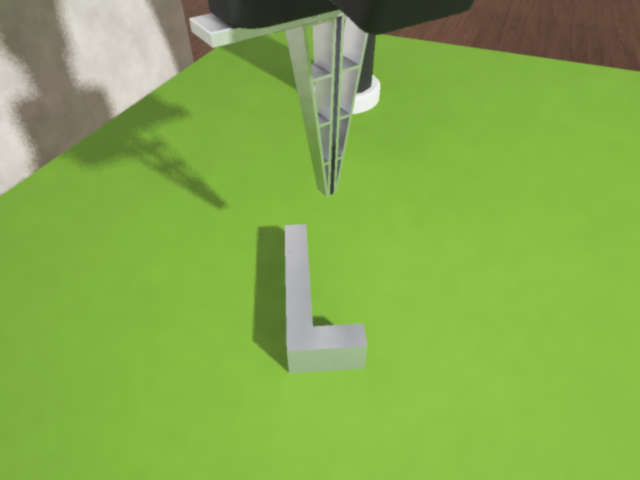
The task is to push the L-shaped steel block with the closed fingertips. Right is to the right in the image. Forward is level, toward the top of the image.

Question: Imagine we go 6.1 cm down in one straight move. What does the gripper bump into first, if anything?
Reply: Nothing
